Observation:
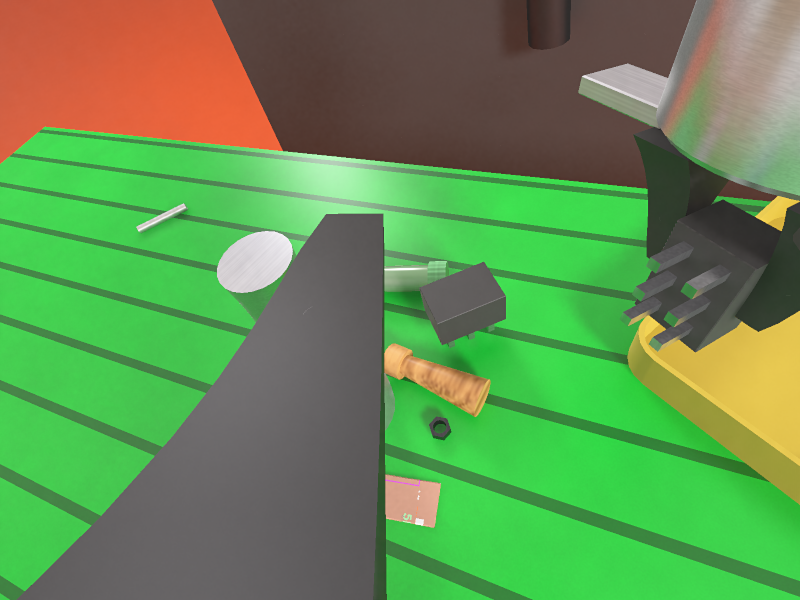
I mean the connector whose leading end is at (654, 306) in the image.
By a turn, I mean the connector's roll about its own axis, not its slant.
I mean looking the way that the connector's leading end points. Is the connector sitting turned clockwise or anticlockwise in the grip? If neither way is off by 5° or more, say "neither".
neither
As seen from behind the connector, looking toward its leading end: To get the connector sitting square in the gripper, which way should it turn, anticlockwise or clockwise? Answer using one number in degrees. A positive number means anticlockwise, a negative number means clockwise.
-2
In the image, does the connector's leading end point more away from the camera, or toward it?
Toward
